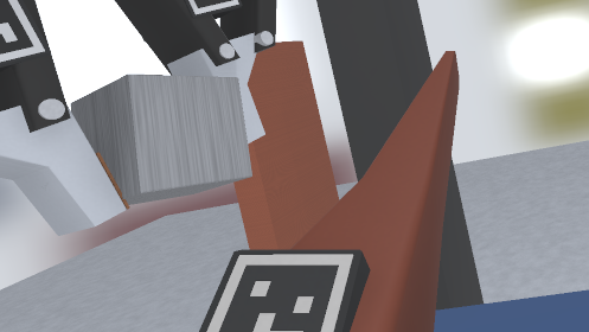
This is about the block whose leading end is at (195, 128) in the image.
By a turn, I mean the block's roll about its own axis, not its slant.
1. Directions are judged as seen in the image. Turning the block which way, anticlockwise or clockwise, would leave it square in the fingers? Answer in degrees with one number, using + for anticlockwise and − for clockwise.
21

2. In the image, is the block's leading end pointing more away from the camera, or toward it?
toward
